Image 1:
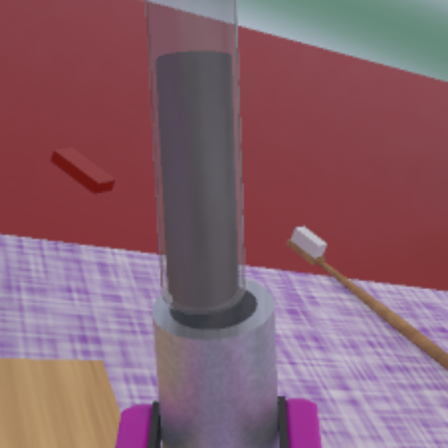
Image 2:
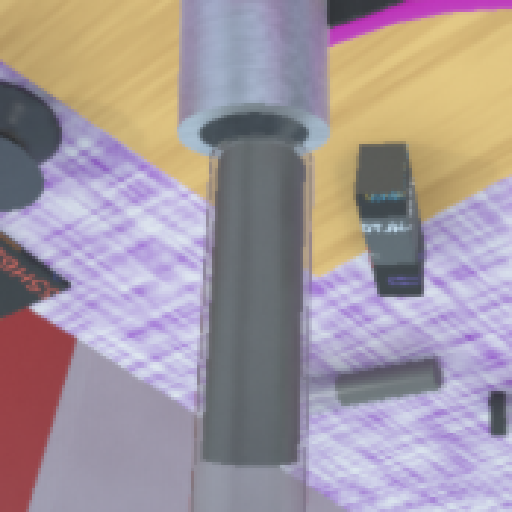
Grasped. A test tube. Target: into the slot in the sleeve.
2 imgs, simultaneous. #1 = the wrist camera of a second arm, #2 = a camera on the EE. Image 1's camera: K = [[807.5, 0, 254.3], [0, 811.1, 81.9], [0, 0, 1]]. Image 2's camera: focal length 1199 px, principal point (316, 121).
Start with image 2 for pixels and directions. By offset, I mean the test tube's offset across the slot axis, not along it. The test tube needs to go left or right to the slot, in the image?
Left

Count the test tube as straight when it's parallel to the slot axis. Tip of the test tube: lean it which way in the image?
Left

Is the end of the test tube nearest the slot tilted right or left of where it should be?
right

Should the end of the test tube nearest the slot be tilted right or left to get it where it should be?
left

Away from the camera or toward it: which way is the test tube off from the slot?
away
